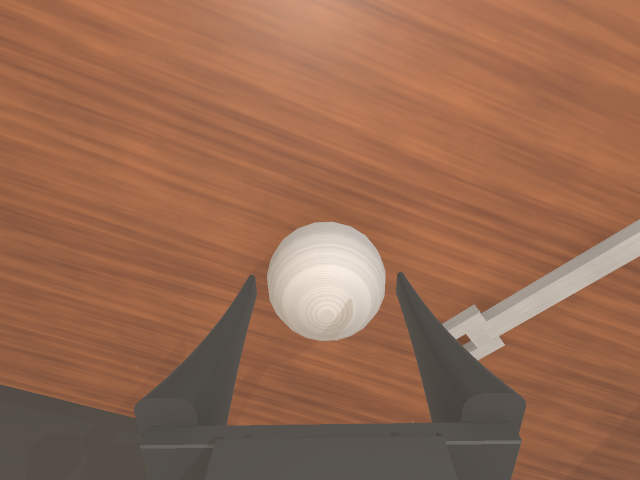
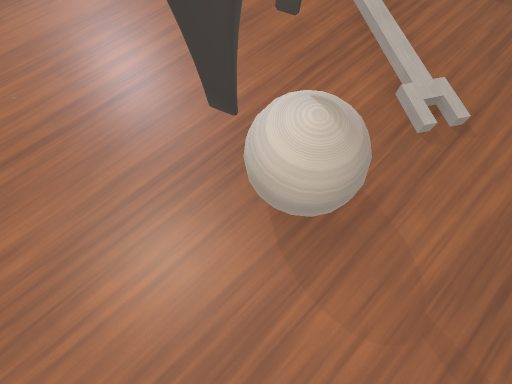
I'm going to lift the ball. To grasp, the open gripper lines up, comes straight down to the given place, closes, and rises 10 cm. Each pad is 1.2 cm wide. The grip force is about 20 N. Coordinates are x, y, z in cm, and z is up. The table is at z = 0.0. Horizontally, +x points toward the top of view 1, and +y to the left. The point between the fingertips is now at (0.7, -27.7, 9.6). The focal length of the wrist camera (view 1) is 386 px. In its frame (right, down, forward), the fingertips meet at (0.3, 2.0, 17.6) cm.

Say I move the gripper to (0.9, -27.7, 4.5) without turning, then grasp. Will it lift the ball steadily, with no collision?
No.

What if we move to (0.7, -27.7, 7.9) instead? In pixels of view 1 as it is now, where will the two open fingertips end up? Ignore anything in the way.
(261, 267) and (390, 265)

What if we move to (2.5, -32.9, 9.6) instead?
(371, 249) and (519, 246)

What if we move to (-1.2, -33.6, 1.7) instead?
(365, 247) and (462, 245)

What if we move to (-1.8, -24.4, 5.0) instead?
(215, 281) and (323, 279)
